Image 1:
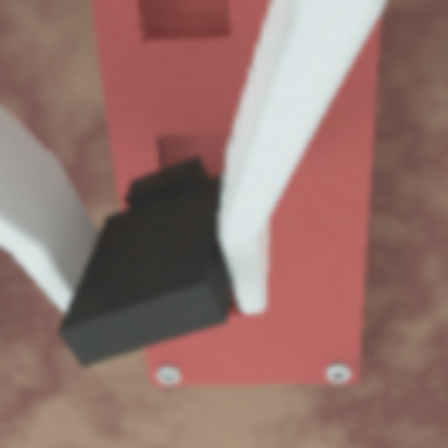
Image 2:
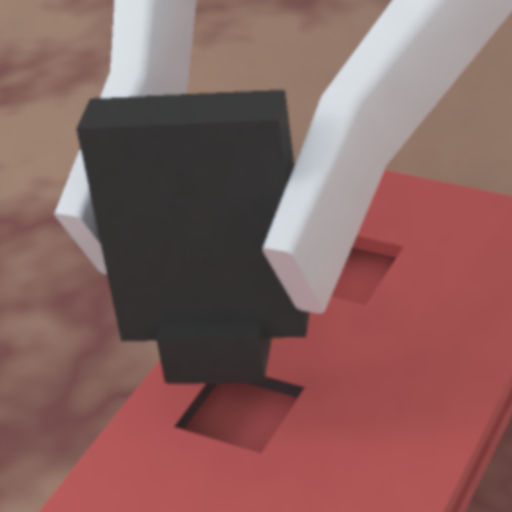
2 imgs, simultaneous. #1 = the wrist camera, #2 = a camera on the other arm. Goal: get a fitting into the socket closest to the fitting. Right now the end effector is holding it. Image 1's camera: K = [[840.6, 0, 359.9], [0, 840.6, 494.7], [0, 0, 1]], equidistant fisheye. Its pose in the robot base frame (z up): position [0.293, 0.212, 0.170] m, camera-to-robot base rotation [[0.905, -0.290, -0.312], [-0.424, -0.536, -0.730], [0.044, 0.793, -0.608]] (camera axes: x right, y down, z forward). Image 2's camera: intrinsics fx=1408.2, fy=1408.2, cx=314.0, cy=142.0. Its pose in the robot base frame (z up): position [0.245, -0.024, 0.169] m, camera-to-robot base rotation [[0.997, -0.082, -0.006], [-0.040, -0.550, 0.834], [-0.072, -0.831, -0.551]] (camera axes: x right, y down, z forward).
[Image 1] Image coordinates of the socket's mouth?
[195, 165]
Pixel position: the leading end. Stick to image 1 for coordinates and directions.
[181, 195]
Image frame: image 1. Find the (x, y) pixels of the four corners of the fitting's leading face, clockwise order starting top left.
[135, 178], [199, 154], [228, 212], [165, 233]
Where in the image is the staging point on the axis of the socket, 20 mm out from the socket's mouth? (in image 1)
[184, 215]
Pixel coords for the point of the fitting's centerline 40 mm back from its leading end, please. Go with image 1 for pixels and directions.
[144, 313]
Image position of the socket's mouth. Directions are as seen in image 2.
[240, 406]
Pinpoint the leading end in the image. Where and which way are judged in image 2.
[222, 352]
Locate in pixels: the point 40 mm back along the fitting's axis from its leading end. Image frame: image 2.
[185, 132]
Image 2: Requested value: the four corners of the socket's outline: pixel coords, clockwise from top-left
[220, 363], [305, 387], [261, 453], [173, 427]
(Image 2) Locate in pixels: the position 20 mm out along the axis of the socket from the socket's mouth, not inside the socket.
[226, 311]
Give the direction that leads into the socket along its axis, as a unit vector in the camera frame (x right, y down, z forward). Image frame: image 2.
[0.07, 0.83, 0.55]
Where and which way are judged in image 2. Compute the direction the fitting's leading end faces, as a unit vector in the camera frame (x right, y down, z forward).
[0.10, 0.86, 0.50]
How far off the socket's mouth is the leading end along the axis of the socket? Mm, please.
11.5 mm
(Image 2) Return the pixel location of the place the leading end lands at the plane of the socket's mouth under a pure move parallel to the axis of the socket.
[229, 406]
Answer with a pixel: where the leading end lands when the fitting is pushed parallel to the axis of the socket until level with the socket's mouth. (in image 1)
[188, 167]
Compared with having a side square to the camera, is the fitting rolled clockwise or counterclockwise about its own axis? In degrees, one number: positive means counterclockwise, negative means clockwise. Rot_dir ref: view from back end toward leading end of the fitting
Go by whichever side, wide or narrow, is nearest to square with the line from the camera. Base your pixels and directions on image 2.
-14
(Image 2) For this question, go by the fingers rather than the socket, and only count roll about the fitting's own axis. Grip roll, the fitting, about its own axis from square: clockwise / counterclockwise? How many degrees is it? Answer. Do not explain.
Counterclockwise, 18°
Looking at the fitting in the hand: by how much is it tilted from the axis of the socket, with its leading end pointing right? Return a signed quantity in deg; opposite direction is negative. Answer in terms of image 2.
1
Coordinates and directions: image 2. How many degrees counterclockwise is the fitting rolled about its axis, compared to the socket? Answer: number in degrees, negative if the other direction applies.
21
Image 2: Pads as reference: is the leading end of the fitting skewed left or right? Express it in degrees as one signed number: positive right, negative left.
0
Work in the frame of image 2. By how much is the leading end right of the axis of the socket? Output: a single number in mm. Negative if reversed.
-1.6
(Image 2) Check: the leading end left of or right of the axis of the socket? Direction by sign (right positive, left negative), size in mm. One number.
-1.6
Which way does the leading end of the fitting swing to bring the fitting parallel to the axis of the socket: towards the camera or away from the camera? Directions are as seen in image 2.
Away
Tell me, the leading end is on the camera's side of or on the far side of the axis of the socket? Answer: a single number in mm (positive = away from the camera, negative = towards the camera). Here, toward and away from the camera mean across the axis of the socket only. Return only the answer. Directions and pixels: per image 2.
0.5
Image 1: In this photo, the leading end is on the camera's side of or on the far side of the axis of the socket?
Far side
